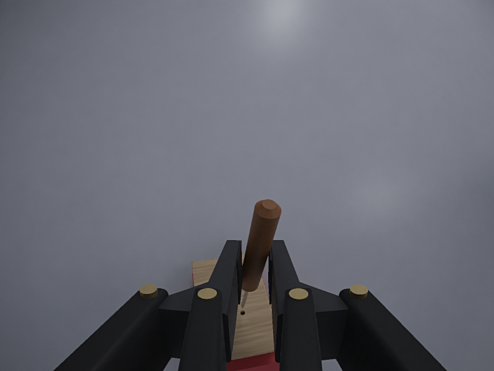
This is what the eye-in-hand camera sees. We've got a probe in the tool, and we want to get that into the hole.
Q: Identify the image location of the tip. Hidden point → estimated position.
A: (242, 308)

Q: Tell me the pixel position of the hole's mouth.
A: (242, 312)

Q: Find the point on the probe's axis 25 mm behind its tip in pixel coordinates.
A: (248, 283)

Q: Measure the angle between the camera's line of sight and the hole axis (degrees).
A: 24

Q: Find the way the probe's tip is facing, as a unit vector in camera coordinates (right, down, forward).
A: [-0.13, 0.77, 0.62]

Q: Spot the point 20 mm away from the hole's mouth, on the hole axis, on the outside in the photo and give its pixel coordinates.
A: (240, 295)

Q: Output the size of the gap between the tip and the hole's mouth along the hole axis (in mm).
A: 5.1

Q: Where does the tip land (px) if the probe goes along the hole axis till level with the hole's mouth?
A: (242, 312)

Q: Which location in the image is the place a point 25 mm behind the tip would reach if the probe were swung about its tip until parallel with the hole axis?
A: (239, 283)
